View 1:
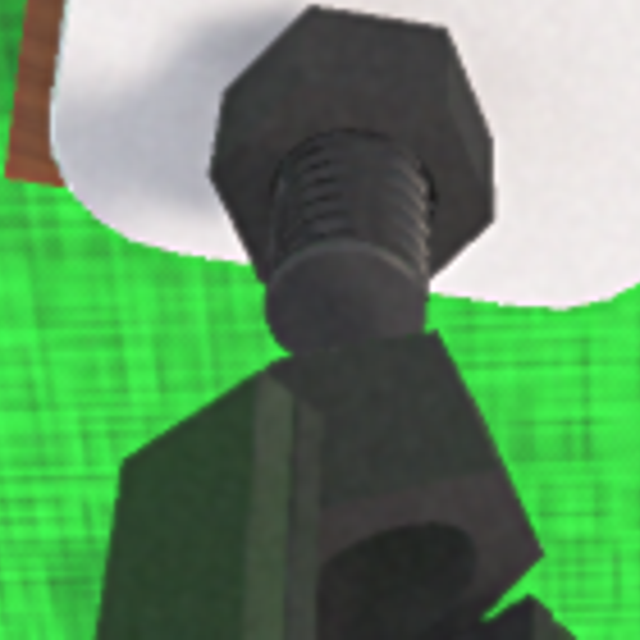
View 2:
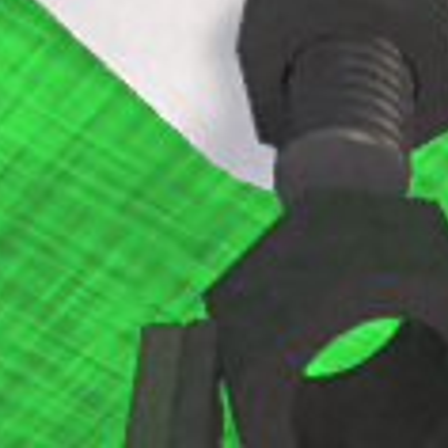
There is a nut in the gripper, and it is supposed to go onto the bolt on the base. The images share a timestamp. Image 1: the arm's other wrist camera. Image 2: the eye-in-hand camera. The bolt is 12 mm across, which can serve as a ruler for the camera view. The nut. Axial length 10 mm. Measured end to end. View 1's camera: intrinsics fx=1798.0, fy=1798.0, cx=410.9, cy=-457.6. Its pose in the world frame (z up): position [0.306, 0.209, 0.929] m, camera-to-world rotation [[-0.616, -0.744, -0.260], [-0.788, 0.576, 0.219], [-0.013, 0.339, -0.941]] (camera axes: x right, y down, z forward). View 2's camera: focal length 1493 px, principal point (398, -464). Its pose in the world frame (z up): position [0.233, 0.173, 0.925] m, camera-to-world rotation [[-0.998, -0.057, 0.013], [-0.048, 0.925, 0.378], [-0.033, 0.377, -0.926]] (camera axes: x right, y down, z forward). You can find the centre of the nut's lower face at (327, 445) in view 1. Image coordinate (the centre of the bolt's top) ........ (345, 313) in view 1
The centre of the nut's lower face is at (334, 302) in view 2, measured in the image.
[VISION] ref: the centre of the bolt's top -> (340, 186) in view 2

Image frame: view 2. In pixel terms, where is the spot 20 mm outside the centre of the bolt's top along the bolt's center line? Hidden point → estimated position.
(321, 404)
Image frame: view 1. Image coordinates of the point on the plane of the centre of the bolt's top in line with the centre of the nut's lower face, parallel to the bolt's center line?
(335, 322)
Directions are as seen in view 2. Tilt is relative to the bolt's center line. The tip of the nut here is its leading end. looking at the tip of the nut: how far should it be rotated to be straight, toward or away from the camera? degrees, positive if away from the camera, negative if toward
-12°
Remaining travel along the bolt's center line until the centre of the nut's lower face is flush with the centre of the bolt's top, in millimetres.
10.5 mm
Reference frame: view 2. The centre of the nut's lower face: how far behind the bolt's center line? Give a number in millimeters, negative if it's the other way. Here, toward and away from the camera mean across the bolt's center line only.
+1.0
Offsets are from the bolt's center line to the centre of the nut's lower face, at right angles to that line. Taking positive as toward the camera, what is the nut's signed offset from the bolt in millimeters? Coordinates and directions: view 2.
-1.0 mm
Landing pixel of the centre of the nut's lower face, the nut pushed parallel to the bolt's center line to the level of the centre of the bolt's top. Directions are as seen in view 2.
(343, 196)
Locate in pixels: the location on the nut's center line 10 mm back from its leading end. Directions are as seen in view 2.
(374, 395)
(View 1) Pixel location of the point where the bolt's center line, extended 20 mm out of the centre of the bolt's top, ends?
(329, 564)
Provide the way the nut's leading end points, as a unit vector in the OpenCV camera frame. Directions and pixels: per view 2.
[-0.33, -0.20, 0.92]
